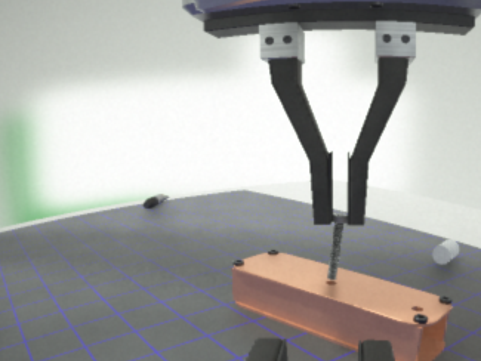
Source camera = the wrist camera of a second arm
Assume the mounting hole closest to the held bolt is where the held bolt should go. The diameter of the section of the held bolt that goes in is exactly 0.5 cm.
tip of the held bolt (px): x=331, y=278
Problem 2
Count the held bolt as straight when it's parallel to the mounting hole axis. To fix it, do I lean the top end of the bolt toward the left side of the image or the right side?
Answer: Left side
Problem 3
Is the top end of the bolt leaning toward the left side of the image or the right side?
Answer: Right side
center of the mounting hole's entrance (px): x=331, y=282
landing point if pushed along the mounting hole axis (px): x=331, y=281
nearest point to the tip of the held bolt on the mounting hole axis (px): x=331, y=279
